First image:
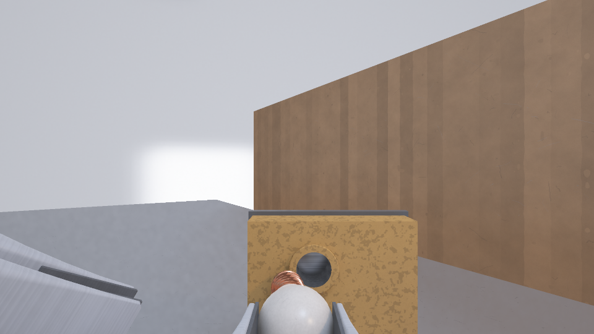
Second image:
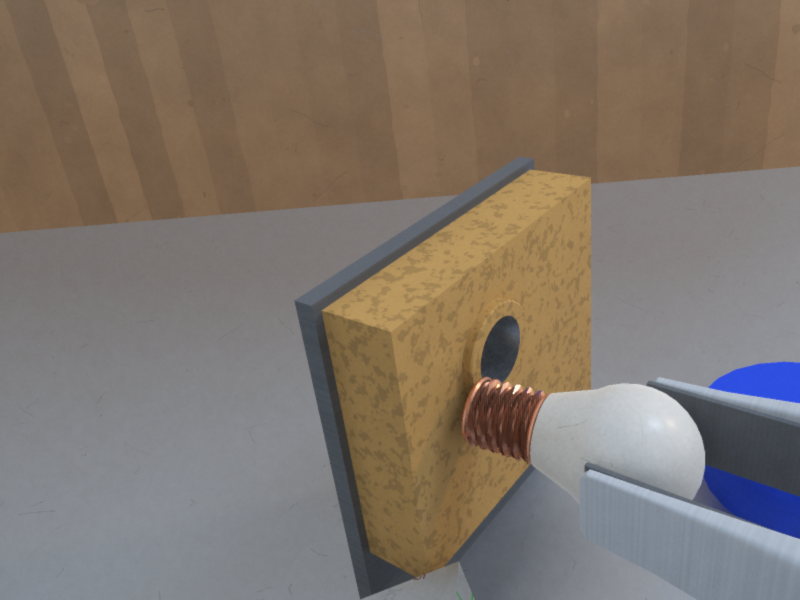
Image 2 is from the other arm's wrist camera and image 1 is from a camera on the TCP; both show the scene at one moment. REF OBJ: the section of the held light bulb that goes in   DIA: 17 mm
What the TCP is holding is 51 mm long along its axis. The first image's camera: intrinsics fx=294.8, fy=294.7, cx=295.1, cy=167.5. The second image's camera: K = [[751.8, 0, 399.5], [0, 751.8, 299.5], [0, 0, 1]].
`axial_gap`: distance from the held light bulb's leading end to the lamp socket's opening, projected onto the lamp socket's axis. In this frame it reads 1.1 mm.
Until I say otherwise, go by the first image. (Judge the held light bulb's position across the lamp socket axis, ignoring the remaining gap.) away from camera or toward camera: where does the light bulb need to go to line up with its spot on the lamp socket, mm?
toward camera, 7.2 mm

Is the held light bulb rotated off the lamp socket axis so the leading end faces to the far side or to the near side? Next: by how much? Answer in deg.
3 degrees to the near side

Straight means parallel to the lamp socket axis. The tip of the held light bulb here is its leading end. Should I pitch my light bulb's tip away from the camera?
Yes.

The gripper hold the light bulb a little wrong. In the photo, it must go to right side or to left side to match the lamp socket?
Right side

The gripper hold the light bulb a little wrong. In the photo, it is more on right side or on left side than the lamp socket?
Left side

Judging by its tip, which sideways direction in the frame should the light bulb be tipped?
Right

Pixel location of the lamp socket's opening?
[313, 269]

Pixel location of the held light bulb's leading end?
[287, 285]

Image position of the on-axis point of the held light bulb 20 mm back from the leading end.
[291, 305]

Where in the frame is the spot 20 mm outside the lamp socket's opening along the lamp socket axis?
[316, 285]

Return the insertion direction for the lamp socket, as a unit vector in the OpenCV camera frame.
[0.00, 0.00, 1.00]

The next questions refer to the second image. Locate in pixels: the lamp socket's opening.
[501, 352]

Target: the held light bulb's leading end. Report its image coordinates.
[476, 409]

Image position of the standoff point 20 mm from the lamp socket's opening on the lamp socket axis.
[576, 374]

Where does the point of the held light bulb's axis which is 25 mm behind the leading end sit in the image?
[579, 440]

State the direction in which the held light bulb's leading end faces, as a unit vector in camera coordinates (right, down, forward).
[-0.85, -0.19, 0.48]

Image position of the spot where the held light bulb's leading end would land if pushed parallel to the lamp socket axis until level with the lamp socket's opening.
[472, 408]

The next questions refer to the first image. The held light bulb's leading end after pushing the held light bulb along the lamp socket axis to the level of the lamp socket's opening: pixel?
[287, 284]

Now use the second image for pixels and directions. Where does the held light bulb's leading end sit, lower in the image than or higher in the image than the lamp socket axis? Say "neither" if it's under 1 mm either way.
Lower
